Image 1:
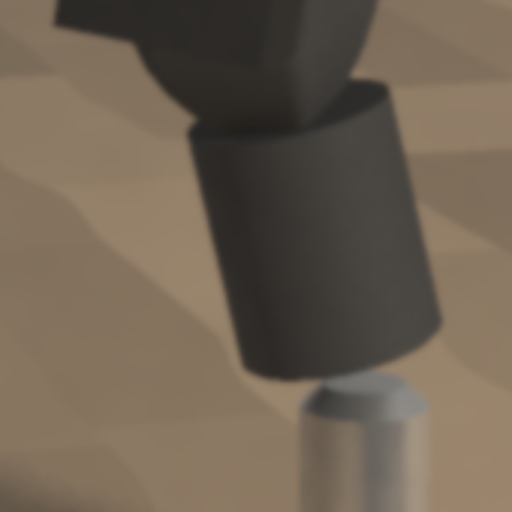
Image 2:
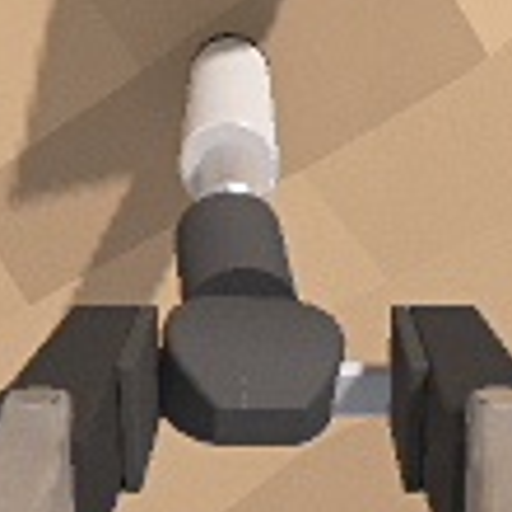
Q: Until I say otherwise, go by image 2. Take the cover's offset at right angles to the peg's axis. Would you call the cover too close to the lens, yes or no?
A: No
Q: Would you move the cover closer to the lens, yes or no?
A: Yes
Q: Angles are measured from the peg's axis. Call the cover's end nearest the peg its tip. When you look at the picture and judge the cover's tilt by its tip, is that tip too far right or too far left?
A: The tip is too far left.
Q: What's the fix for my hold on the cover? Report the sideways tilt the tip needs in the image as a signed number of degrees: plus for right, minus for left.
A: 6°
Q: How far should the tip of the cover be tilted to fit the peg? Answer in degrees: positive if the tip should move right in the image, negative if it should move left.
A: +6°
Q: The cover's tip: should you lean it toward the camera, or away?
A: away
